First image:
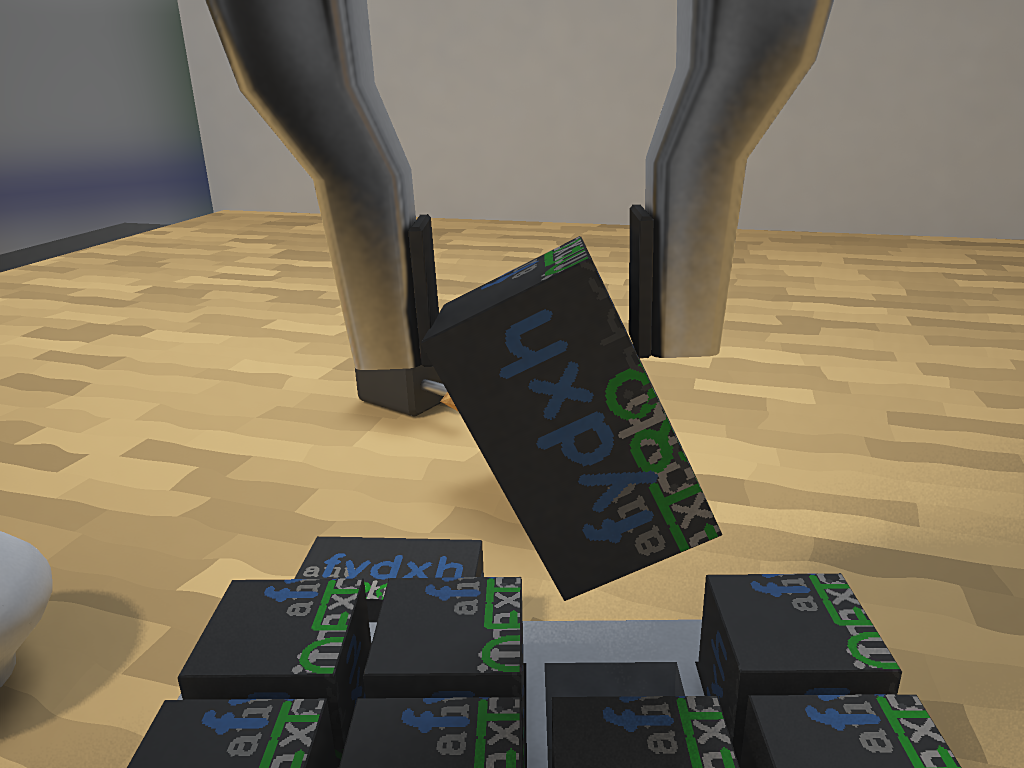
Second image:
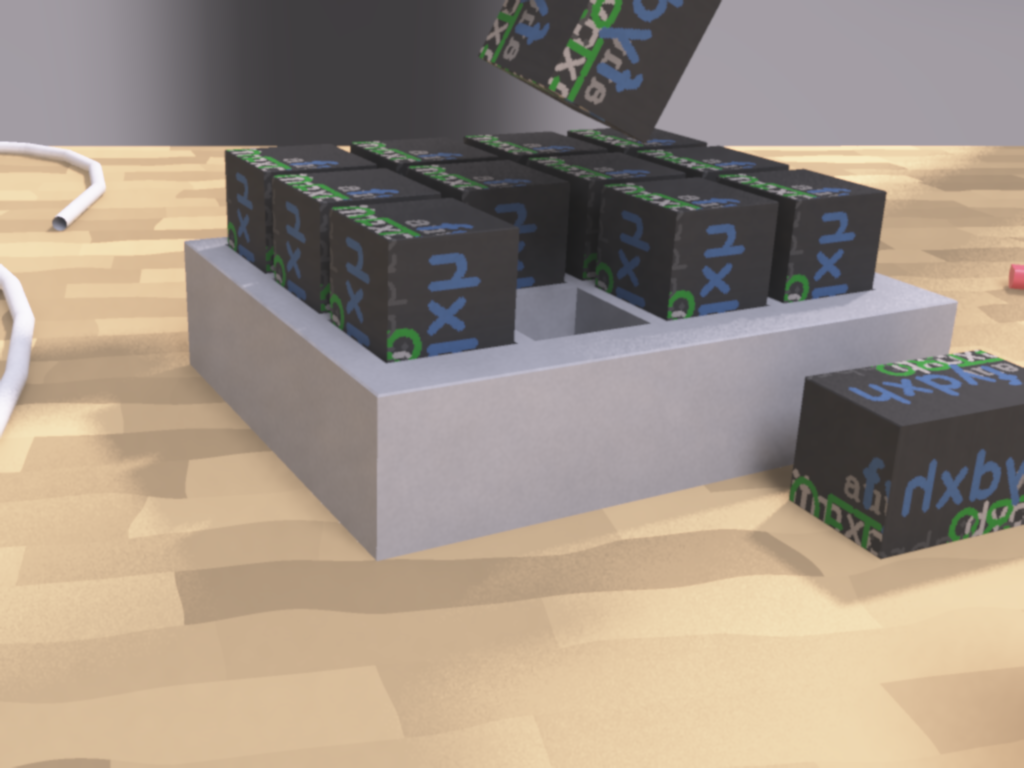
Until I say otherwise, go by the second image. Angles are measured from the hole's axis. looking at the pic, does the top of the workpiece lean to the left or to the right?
right

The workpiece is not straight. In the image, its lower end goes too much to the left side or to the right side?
left

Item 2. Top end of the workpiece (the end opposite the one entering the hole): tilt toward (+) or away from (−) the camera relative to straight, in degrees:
-10°

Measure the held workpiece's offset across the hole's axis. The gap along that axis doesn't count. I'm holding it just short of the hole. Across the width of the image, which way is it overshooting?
To the left.

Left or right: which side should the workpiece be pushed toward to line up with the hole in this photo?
right
